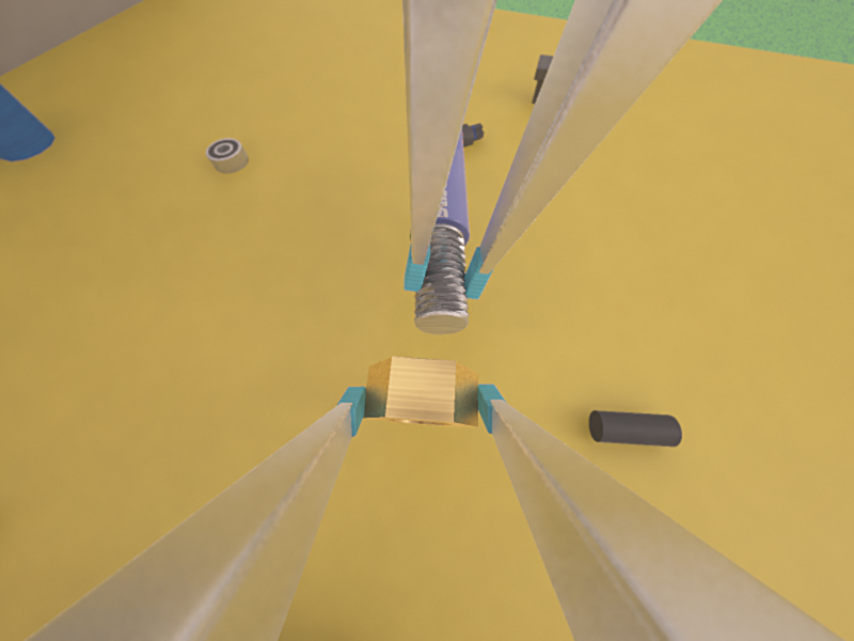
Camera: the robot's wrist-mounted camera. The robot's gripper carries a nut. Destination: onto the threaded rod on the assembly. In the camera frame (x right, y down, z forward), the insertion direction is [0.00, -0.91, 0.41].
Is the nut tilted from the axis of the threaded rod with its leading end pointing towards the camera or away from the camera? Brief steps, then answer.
If it were straight, the nut would be seen about 75° from end-on
It's seen about 78° from end-on
Its rear end leans 78 - 75 = 3° away from the camera, so its leading end points towards the camera
Final answer: towards
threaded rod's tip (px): (441, 325)
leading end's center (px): (423, 369)
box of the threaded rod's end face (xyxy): [416, 314, 467, 334]
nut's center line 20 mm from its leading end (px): (420, 421)
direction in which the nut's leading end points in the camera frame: [0.07, -0.93, 0.35]
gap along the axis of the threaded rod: 19.4 mm
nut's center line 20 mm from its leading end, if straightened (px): (423, 421)
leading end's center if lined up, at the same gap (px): (442, 369)
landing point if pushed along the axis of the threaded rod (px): (424, 325)
